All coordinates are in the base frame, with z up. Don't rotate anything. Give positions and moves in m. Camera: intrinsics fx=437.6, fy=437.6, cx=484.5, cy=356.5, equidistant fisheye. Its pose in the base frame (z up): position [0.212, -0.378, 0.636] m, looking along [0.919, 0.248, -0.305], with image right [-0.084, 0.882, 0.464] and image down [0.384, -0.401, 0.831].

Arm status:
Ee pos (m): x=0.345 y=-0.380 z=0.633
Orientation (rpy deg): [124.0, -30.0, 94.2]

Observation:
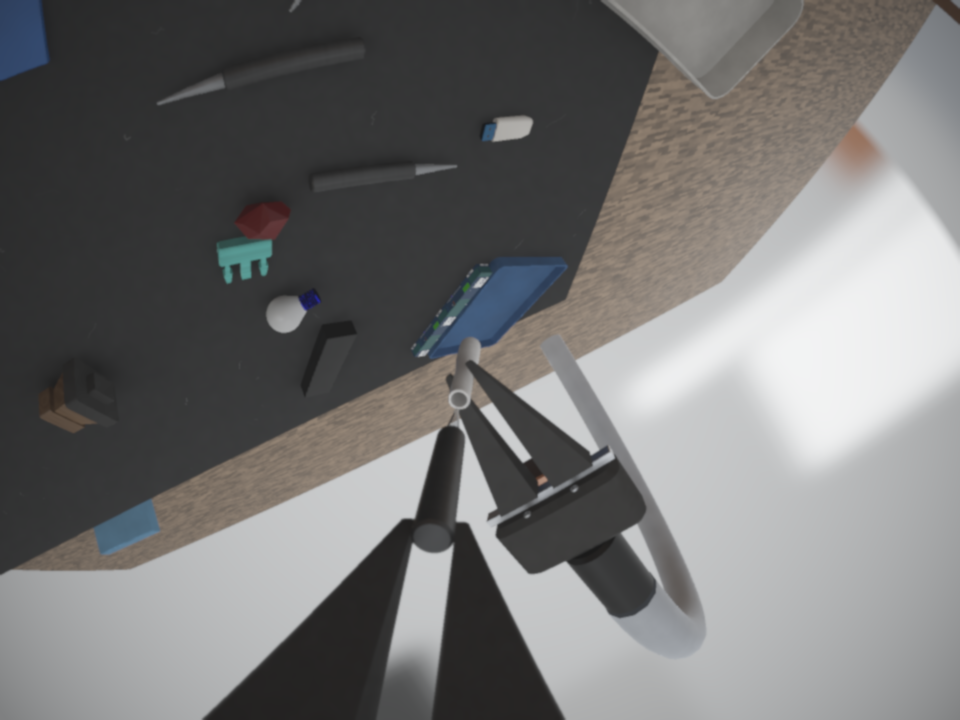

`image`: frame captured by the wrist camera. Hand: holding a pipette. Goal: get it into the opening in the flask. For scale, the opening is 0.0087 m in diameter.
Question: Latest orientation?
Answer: [124.0, -30.0, 94.2]

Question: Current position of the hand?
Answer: x=0.345 y=-0.380 z=0.633
